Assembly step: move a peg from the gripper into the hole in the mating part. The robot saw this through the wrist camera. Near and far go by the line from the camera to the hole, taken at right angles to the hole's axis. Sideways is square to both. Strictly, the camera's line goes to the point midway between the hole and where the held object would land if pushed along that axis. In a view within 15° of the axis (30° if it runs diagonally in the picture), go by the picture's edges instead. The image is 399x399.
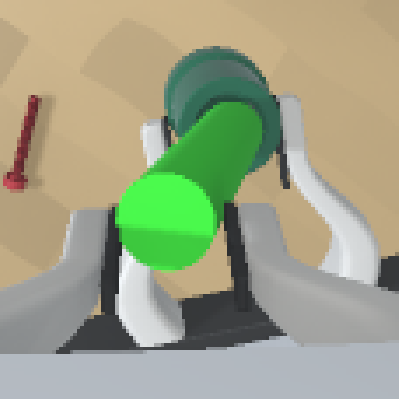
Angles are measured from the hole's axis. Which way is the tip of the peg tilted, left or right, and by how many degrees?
Right, 9 degrees
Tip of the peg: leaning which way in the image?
Right
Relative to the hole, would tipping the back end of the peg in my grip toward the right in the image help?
Yes
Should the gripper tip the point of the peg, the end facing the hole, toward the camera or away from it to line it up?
Toward the camera
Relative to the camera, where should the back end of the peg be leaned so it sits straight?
Away from the camera
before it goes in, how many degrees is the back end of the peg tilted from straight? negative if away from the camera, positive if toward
+11°
